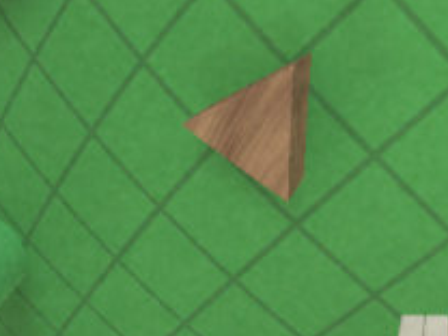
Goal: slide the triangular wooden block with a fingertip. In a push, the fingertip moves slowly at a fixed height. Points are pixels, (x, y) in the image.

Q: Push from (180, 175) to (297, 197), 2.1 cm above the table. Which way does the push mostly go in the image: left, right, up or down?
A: right

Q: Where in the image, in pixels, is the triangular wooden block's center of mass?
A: (262, 122)

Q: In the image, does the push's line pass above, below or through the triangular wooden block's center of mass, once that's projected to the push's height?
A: Below it

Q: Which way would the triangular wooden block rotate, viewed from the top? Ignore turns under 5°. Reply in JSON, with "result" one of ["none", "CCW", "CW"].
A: {"result": "CCW"}
